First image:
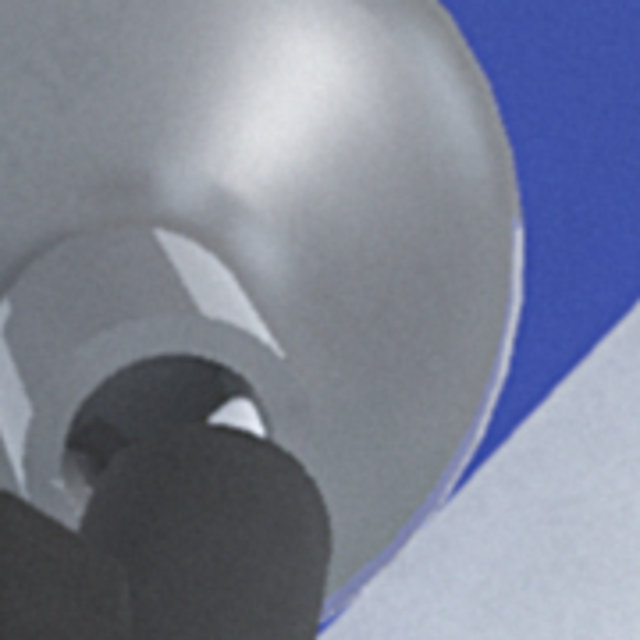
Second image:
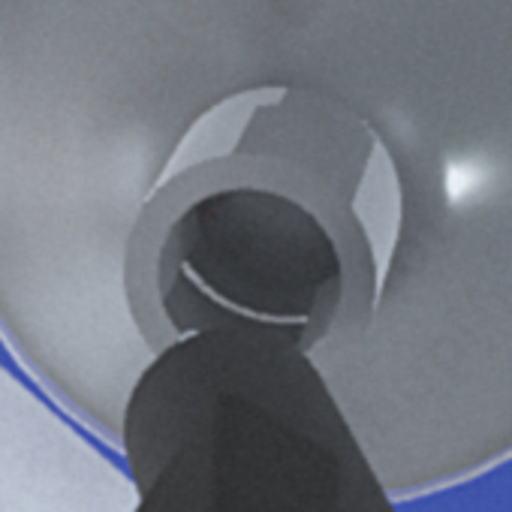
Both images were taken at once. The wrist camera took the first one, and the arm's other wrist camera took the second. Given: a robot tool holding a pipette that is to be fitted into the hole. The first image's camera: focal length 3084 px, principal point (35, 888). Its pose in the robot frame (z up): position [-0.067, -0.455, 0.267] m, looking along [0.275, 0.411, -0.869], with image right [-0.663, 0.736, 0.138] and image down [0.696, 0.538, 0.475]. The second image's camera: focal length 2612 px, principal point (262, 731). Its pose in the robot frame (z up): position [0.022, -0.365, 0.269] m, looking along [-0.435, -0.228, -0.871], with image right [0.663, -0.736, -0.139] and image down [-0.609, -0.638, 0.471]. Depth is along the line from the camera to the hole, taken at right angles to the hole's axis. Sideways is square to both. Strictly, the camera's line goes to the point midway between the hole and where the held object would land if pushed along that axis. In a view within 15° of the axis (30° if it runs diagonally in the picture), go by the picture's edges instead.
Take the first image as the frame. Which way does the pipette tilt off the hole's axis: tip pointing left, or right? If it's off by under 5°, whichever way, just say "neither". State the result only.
right
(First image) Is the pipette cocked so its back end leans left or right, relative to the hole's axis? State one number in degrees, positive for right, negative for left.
-16
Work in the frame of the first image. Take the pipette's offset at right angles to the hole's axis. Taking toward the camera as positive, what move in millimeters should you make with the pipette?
-1.7 mm
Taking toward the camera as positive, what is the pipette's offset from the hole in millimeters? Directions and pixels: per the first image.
1.7 mm
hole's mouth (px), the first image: (169, 457)
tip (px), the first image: (239, 414)
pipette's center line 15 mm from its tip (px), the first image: (213, 516)
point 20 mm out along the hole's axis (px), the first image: (232, 585)
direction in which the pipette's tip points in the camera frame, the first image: [0.15, -0.51, 0.85]
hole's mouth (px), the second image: (249, 279)
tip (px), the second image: (192, 344)
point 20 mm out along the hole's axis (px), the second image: (204, 380)
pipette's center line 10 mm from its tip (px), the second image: (211, 389)
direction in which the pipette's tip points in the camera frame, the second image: [-0.15, -0.44, 0.89]
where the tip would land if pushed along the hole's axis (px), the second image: (200, 328)
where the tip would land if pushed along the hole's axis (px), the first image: (228, 395)
